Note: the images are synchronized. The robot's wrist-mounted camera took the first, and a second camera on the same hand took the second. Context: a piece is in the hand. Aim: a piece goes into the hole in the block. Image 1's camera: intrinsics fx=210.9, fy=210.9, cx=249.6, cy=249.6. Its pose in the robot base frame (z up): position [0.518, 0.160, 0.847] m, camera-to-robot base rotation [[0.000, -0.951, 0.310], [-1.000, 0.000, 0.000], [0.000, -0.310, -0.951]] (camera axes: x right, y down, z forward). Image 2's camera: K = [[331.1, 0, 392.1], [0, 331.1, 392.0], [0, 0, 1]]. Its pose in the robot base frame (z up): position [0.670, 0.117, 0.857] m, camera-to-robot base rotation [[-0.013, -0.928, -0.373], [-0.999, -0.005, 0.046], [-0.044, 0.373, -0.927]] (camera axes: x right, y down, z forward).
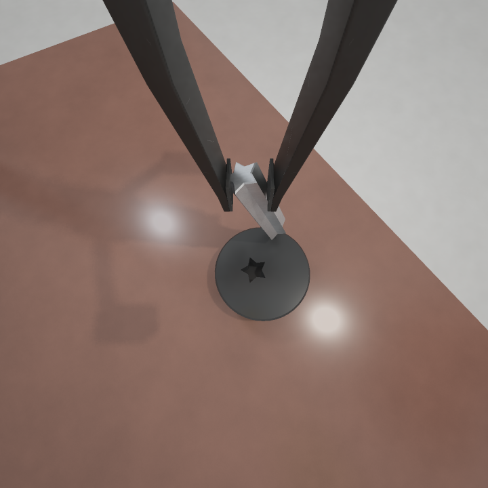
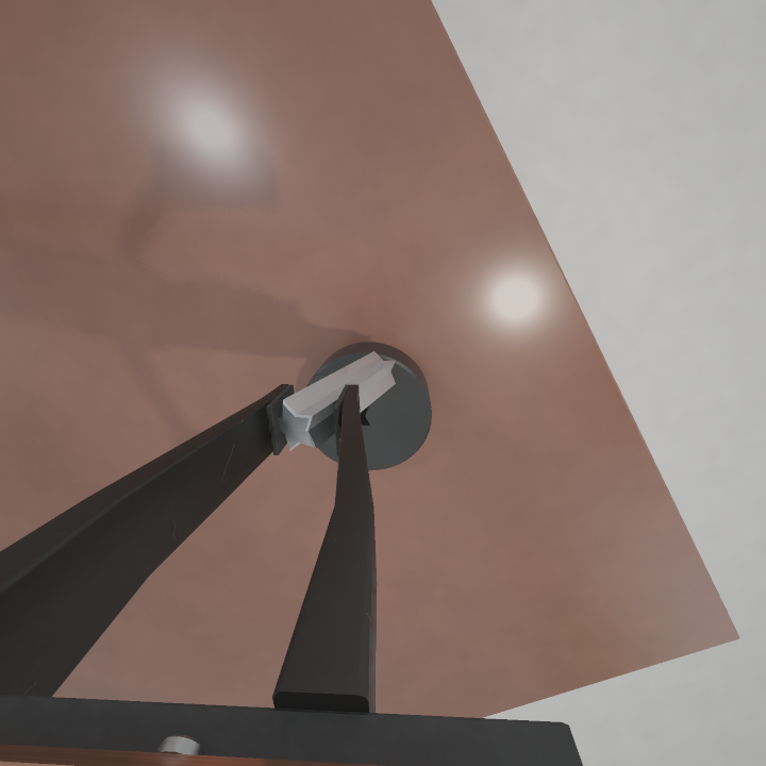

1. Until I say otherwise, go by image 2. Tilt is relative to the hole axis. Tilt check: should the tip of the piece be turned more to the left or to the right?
left
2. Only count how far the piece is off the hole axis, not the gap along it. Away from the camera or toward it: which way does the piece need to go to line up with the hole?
away
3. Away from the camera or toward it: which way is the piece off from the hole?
toward
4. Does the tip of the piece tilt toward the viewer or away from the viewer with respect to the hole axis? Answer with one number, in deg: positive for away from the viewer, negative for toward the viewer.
-7
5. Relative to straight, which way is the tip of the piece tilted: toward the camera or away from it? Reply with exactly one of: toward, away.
toward
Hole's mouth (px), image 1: [254, 269]
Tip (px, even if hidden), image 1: [275, 228]
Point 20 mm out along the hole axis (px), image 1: [254, 264]
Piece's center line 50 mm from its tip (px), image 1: [259, 203]
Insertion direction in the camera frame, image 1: [0.00, 0.31, 0.95]
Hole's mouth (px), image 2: [354, 415]
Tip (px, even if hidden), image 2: [381, 370]
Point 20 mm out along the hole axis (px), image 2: [350, 429]
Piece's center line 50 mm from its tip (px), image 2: [339, 397]
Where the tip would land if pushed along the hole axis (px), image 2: [382, 364]
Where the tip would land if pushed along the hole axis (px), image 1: [274, 233]
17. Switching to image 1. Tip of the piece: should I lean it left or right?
Left.
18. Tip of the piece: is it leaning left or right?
Right.
